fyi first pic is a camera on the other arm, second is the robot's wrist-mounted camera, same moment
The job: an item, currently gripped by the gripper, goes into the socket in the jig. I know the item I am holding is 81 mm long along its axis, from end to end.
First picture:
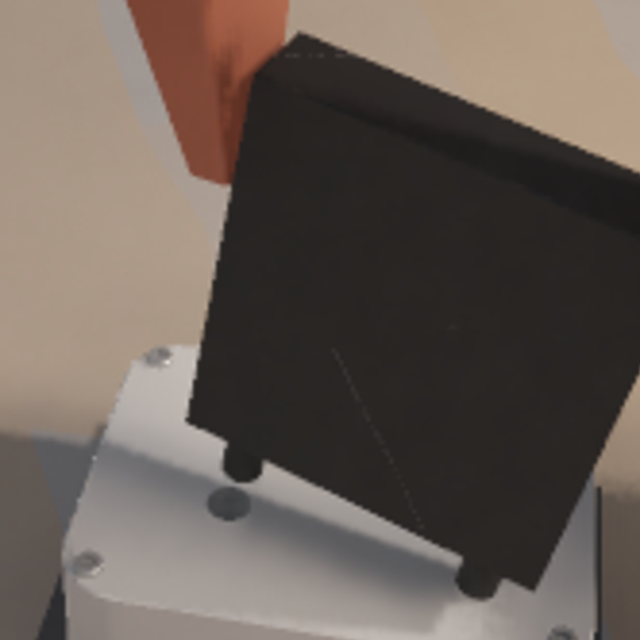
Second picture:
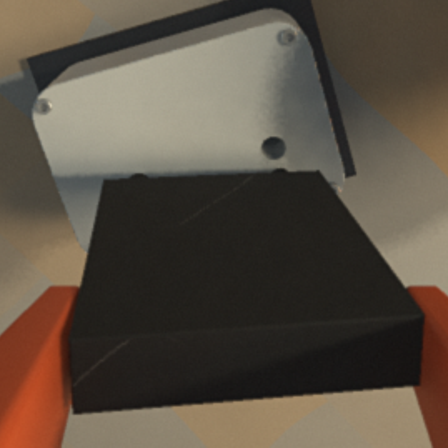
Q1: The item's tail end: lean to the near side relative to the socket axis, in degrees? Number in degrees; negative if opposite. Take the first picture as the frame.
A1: 0.1

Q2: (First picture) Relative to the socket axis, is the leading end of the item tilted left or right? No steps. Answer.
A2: Left

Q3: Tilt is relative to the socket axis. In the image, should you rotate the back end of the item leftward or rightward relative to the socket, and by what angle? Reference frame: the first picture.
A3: Leftward, 7.3°

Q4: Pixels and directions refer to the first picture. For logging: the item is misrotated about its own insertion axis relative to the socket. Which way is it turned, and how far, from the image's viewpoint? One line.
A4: clockwise 16.4 degrees

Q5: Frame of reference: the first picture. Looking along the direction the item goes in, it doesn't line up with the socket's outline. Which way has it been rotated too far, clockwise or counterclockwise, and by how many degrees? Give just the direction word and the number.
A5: clockwise 16.4

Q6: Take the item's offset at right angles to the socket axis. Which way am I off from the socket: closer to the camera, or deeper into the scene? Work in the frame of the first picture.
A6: Closer to the camera.

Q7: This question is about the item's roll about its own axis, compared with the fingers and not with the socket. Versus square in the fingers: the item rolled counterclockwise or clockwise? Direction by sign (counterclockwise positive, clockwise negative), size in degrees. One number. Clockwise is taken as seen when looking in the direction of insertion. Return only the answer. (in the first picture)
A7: 0.1
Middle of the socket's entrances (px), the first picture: (355, 523)
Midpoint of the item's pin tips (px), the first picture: (356, 526)
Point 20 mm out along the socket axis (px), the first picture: (365, 442)
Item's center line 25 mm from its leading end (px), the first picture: (389, 425)
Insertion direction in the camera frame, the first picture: [-0.06, 0.77, 0.64]
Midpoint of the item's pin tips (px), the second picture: (209, 180)
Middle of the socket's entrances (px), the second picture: (205, 166)
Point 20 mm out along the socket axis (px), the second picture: (203, 195)
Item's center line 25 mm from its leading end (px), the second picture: (218, 217)
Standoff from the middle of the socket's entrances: 0.0033 m
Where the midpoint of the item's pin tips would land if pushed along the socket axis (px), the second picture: (209, 176)
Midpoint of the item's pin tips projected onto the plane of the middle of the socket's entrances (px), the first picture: (354, 539)

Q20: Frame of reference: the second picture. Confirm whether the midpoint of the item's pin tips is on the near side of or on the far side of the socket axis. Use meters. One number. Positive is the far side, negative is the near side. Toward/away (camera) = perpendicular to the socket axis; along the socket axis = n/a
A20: 0.0031

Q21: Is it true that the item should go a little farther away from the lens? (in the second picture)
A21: No
